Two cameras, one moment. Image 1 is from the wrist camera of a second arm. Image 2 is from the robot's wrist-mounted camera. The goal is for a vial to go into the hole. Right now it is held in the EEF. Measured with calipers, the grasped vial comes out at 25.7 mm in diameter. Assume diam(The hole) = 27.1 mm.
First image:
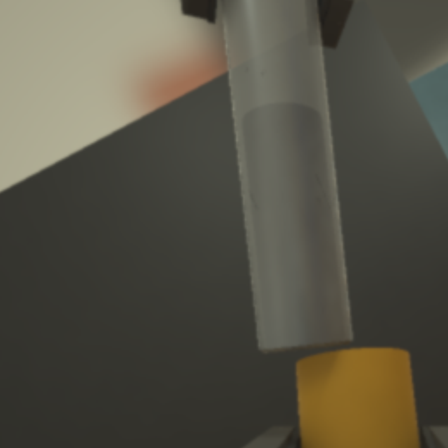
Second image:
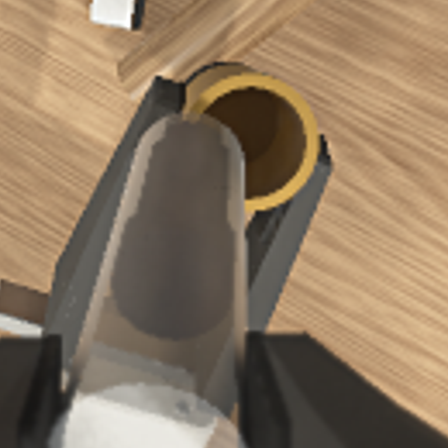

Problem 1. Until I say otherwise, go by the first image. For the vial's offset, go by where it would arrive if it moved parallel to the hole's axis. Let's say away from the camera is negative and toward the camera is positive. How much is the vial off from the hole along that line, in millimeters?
+8 mm
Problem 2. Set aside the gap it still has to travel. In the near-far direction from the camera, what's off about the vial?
It's too near the camera.
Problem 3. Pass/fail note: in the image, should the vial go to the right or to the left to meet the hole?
To the right
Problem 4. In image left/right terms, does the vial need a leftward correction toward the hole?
No
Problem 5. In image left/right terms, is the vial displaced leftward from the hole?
Yes
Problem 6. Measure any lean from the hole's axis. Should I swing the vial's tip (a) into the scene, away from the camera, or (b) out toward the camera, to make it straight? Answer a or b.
b
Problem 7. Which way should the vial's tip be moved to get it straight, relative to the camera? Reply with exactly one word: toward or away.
toward
